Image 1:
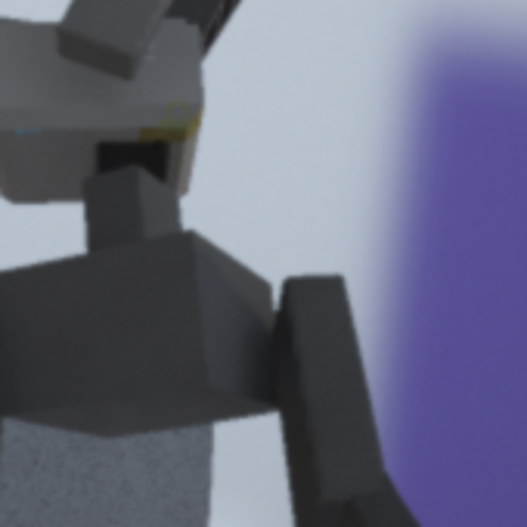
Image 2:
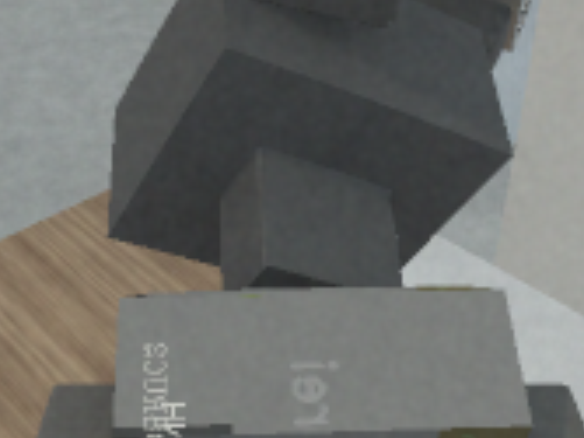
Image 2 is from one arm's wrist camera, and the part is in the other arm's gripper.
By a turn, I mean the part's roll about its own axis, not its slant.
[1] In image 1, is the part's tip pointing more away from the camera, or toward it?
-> Away
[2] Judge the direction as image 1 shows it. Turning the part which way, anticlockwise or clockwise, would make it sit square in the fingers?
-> Clockwise
